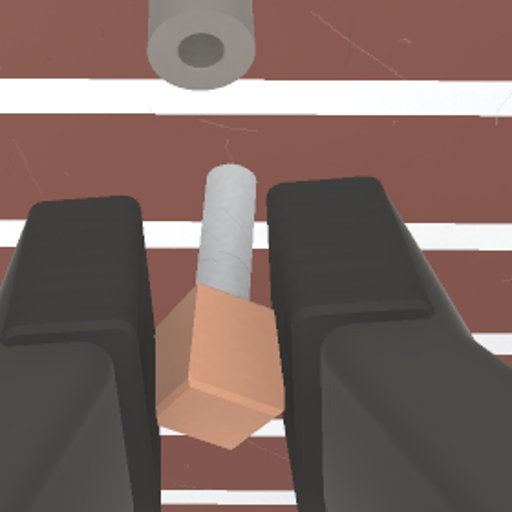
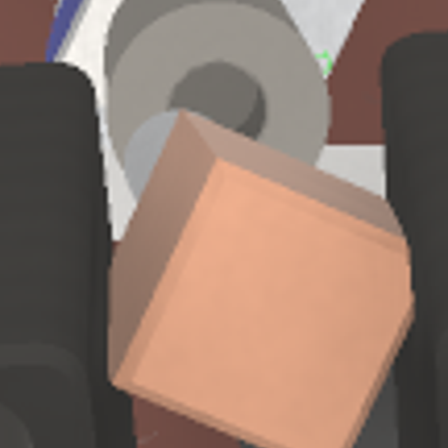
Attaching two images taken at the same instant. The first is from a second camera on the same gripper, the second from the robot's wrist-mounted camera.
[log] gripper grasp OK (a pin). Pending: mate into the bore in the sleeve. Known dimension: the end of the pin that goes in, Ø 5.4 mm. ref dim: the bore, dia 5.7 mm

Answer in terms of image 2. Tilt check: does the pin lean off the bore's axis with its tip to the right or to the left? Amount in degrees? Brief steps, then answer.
Tip at [175, 160]
20 mm back along its center line: [240, 261]
If it were straight, that would be at [194, 264]
The difference has a component of 46.4 px to the right
At about 24.28 px/mm, that's 46.4 / 24.28 = 1.9 mm
Its back end leans asin(1.9 / 20) = 5° that way, so its tip points to the left
=> Left, 5 degrees
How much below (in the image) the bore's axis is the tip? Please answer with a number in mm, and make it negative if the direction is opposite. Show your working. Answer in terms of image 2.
Tip at [175, 160], bore at [217, 112]
Gap along the axis ≈ 18.8 mm
Pushed straight in, it lands at [163, 91]
Its miss has a component of 20.4 px toward the top of the picture
Scale that way ≈ 16.75 px/mm
Offset = 20.4 / 16.75 = 1.2 mm
=> -1.2
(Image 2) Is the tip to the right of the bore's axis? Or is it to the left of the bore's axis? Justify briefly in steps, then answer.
Tip at [175, 160], bore at [217, 112]
Gap along the axis ≈ 18.8 mm
Pushed straight in, it lands at [163, 91]
Its miss has a component of 54.6 px to the left
Scale that way ≈ 17.03 px/mm
Offset = 54.6 / 17.03 = 3.2 mm
=> Left
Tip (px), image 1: [231, 175]
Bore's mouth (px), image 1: [201, 52]
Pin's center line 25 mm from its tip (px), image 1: [214, 379]
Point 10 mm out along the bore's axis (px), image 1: [202, 110]
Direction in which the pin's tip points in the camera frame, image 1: [0.14, -0.74, 0.66]
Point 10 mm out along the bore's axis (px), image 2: [228, 147]
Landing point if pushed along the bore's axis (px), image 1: [226, 59]
